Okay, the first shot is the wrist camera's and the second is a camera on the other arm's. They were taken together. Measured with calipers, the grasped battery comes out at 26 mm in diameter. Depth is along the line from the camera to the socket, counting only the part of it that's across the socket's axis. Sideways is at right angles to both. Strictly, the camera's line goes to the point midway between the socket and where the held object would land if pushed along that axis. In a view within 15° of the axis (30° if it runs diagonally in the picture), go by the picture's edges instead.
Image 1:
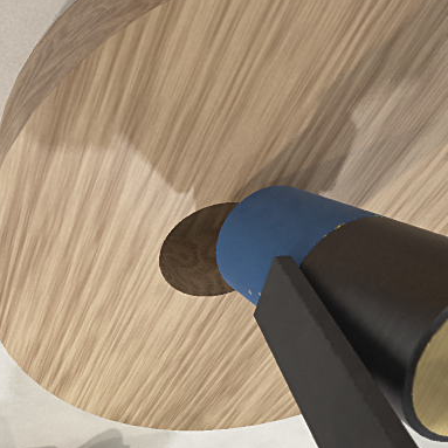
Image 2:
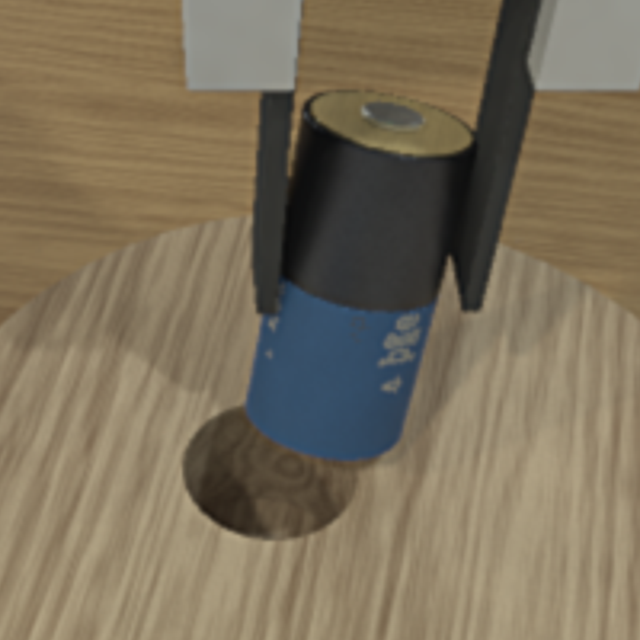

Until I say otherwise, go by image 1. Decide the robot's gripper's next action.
Tilt the grasped battery's back end 17° left and 10° away from the camera, pivoting on its tip. Shift the grasped battery 11 mm left. Then push it straight in.
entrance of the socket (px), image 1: (218, 253)
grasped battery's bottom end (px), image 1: (268, 242)
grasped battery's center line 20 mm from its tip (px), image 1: (330, 275)
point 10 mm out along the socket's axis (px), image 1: (230, 280)
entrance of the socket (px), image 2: (270, 468)
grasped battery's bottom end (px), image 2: (323, 417)
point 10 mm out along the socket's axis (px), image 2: (274, 429)
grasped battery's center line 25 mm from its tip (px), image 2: (355, 278)
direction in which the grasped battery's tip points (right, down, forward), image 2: [-0.17, 0.81, 0.56]
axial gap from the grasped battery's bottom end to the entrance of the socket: 5 mm
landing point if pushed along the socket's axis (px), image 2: (320, 436)
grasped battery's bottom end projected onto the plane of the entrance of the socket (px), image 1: (261, 230)
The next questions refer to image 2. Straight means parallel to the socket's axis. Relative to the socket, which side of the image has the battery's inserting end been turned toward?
Left
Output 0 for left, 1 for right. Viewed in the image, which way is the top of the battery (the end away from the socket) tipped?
1
